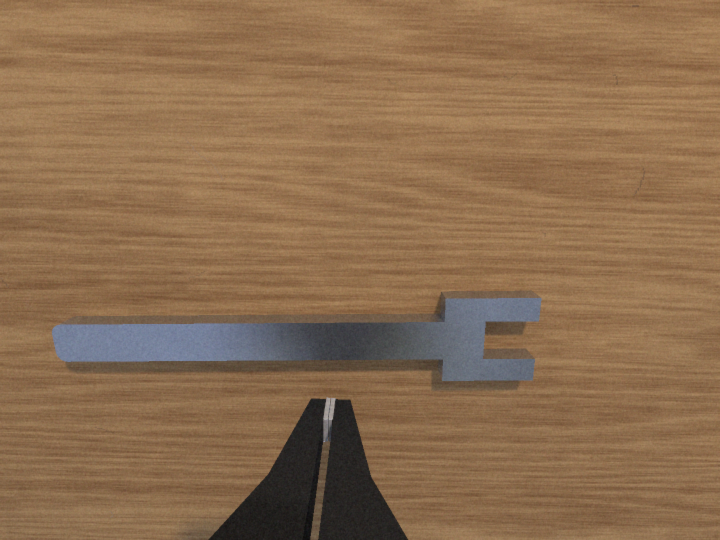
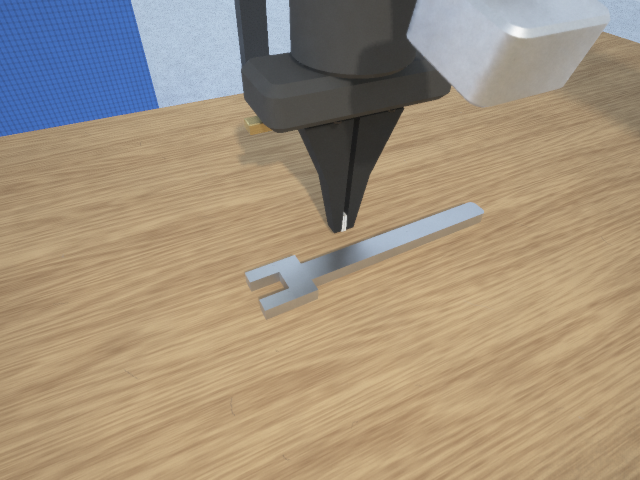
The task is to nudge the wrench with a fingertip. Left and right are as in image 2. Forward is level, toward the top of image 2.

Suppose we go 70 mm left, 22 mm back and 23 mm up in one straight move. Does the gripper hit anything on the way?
No
